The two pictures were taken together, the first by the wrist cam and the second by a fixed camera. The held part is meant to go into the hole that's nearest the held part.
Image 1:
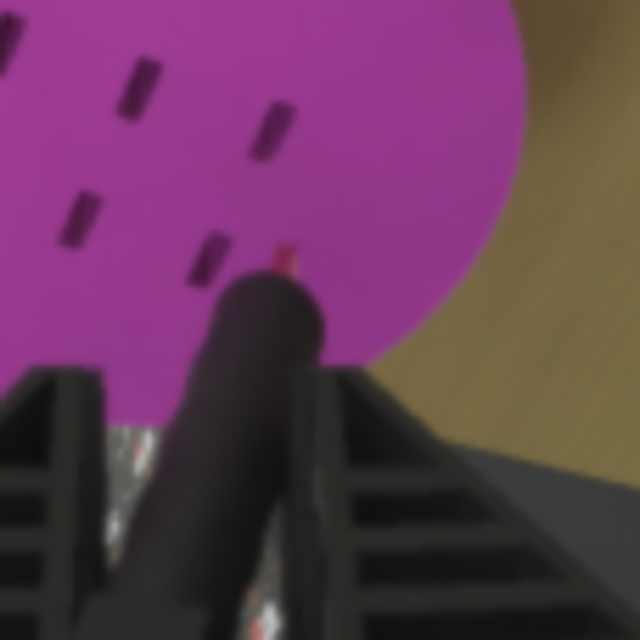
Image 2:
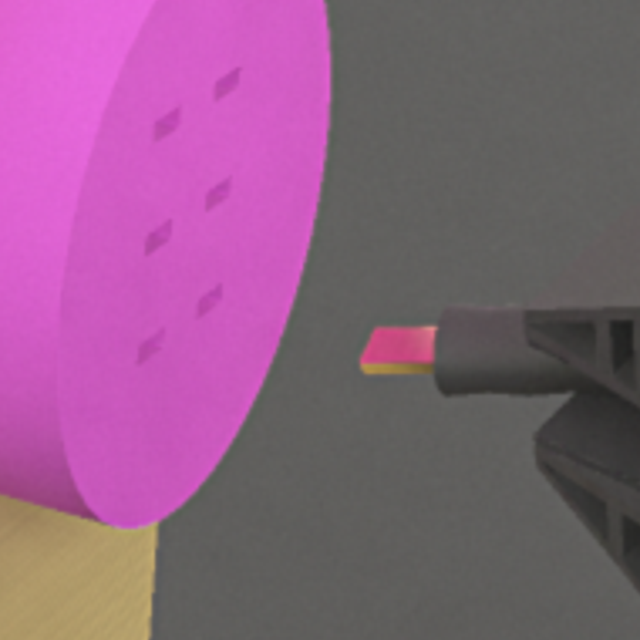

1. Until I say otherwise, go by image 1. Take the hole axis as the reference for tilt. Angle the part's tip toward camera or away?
toward
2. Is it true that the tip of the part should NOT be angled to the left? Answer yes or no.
no
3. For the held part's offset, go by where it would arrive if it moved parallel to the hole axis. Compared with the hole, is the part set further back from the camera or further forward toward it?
Further back
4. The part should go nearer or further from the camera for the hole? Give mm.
Nearer, 1.4 mm.
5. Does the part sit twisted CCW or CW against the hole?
It sits twisted 21° CCW.
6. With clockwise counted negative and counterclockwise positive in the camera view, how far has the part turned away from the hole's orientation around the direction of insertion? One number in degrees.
+21°
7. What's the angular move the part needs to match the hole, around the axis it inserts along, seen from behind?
21 degrees clockwise
